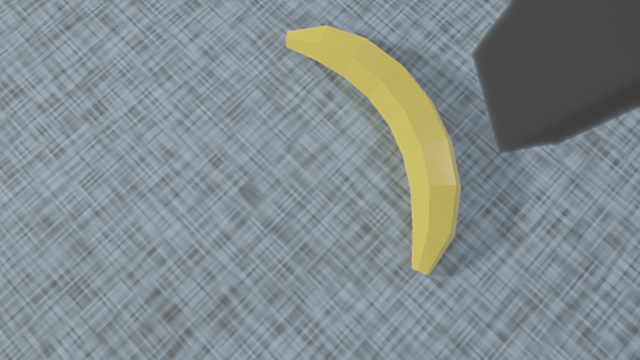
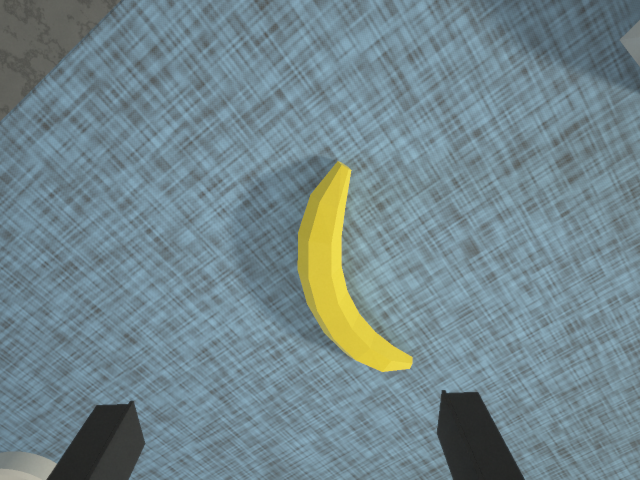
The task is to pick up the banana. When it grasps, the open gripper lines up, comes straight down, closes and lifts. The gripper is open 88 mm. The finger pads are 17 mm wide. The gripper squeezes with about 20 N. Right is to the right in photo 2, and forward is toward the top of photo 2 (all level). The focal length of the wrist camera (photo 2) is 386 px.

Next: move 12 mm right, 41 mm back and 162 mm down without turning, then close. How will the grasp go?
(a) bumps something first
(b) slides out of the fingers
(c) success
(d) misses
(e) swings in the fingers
c
